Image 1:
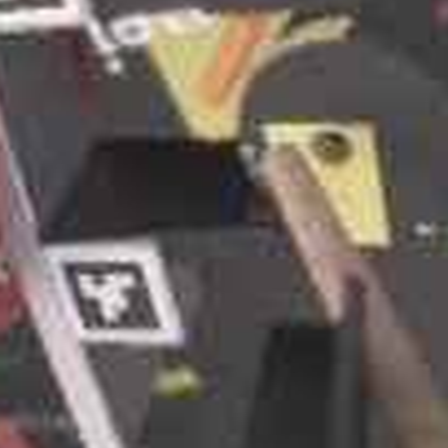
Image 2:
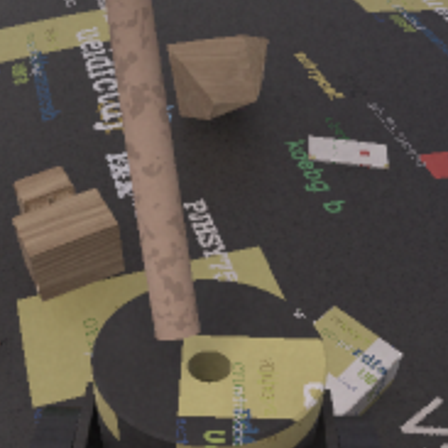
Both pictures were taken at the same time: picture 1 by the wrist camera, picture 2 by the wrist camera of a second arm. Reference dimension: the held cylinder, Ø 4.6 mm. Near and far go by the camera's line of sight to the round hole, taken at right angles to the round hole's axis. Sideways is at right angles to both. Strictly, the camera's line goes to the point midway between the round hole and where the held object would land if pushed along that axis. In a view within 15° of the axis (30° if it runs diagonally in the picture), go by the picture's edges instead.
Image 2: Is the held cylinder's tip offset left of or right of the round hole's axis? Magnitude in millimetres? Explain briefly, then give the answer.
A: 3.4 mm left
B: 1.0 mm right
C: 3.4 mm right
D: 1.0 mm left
Tip at (178, 334), round hole at (209, 366)
Gap along the axis ≈ 7.4 mm
Pushed straight in, it lands at (178, 383)
Its miss has a component of 30.4 px left
Scale that way ≈ 8.9 px/mm
Offset = 30.4 / 8.9 = 3.4 mm
So: A
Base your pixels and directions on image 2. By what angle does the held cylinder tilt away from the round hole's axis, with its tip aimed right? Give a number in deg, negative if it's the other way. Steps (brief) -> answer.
Tip at (178, 334)
30 mm back along its center line: (134, 44)
If it were straight, that would be at (176, 48)
The difference has a component of 52.4 px left
At about 11.33 px/mm, that's 52.4 / 11.33 = 4.6 mm
Its tail end leans asin(4.6 / 30) = 9° that way, so its tip points right
So: 9
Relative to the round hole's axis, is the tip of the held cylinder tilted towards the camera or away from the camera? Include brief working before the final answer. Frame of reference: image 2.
If it were straight, the held cylinder would be seen about 48° from end-on
It's seen about 78° from end-on
Its tail end leans 78 - 48 = 30° away from the camera, so its tip points towards the camera
So: Towards
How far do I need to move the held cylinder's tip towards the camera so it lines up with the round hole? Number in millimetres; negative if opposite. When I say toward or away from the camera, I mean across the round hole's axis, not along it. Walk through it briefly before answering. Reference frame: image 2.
Image 2: tip at (178, 334), round hole at (209, 366)
Image 1: tip at (283, 161), round hole at (331, 148)
Let g be the gap along the axis, d the offset away from image 2's camera, and s the offset to the right in image 2
s ≈ -3.4 mm
In image 2 it looks 3.2 mm out along the axis: 0.7 g + 0.71 d + 0.02 s = 3.2
In image 1 it looks 3.3 mm out along the axis: 0.61 g - 0.4 d + 0.68 s = 3.3
Solving: g = 7.4 mm, d = -2.7 mm
So: -2.7
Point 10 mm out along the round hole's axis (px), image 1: (307, 201)
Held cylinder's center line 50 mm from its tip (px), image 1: (415, 415)
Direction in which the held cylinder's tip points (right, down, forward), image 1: [-0.30, -0.43, 0.85]
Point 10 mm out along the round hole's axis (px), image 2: (211, 298)
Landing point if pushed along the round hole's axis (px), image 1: (302, 123)
